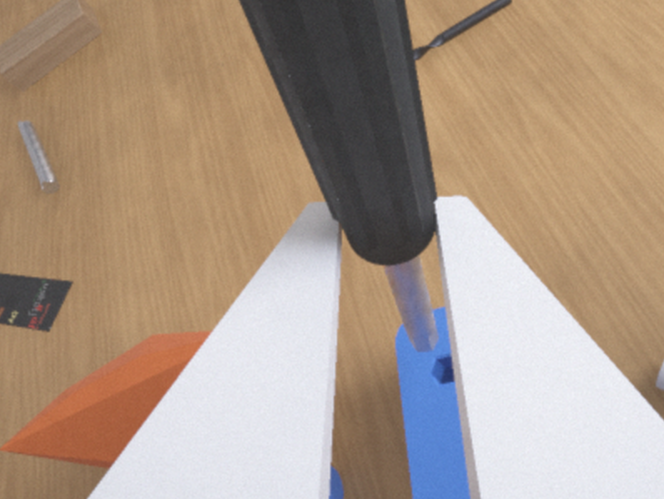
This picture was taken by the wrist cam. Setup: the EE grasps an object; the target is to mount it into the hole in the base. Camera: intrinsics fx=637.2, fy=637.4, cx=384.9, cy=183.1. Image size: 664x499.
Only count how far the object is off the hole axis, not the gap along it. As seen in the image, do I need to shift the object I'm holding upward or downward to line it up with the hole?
downward

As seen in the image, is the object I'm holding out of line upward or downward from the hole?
upward

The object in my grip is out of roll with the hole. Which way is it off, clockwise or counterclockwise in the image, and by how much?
Clockwise, by 5°.

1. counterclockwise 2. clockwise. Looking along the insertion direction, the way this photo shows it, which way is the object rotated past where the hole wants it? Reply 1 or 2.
2

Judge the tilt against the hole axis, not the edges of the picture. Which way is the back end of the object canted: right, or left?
It's canted right.

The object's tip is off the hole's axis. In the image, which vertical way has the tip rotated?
Down

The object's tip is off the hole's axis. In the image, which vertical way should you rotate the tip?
Up
